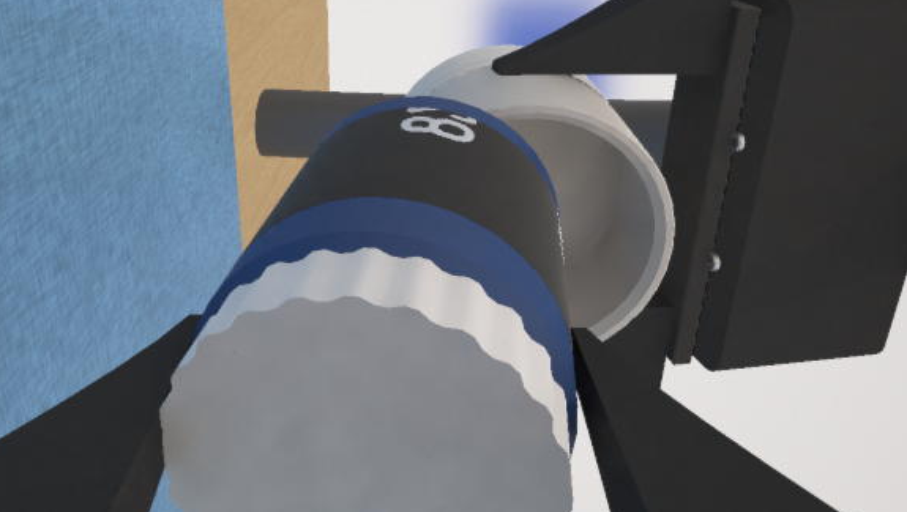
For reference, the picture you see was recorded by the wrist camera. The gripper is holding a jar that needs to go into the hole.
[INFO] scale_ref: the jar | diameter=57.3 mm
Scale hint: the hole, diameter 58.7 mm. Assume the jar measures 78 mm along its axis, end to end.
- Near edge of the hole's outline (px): (506, 124)
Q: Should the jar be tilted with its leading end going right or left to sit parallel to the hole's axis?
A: Left
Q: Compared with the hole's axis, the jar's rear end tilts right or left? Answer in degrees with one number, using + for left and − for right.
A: 7.9
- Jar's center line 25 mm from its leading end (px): (410, 274)
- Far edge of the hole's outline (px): (544, 348)
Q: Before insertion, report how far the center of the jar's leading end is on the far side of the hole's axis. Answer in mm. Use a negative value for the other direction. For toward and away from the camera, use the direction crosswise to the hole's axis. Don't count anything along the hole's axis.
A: -13
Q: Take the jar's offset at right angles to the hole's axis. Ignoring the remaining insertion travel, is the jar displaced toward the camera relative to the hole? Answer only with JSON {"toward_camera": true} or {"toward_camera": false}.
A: {"toward_camera": true}
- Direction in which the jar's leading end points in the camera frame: [0.17, -0.35, 0.92]
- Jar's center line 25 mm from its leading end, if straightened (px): (429, 276)
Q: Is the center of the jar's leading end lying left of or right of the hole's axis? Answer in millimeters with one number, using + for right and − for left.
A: -21
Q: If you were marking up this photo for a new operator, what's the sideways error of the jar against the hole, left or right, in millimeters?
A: Left, 21 mm
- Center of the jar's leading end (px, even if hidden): (426, 217)
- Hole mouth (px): (526, 242)
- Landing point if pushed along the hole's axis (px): (425, 210)
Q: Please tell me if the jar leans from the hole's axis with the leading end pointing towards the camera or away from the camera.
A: Away
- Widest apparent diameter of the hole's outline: 260 px
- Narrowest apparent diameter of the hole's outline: 226 px
